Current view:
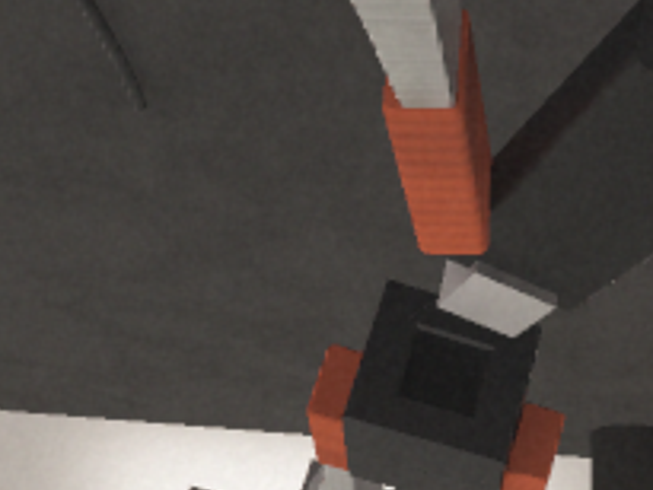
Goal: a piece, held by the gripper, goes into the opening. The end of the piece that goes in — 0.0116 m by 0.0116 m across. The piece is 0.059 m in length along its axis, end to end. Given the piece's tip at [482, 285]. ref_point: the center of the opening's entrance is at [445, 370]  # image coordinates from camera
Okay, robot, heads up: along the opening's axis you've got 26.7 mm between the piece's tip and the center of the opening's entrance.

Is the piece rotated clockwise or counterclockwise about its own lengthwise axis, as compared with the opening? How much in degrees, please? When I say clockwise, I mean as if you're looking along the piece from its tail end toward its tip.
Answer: 6° counterclockwise

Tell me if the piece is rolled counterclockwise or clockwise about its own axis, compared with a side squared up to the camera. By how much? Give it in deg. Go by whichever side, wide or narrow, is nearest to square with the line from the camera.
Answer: 33° counterclockwise

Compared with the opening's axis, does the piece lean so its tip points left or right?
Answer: Left

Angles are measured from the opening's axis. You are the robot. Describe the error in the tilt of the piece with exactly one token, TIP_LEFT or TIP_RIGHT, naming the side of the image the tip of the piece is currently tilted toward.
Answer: TIP_LEFT

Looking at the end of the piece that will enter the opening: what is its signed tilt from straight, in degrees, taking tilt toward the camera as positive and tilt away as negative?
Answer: -8°

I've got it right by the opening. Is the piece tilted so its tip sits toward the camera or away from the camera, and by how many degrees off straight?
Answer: Tip away from the camera, 8°

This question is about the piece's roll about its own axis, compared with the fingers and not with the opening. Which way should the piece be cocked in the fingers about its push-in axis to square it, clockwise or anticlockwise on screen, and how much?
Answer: anticlockwise, 11°

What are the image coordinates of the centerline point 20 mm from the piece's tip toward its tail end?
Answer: [545, 231]

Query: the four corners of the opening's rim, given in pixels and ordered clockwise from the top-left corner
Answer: [418, 326], [491, 349], [472, 414], [397, 391]

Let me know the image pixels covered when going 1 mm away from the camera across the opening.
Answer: 5.6

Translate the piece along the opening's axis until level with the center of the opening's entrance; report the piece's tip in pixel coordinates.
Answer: [471, 375]

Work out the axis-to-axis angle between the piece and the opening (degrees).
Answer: 22
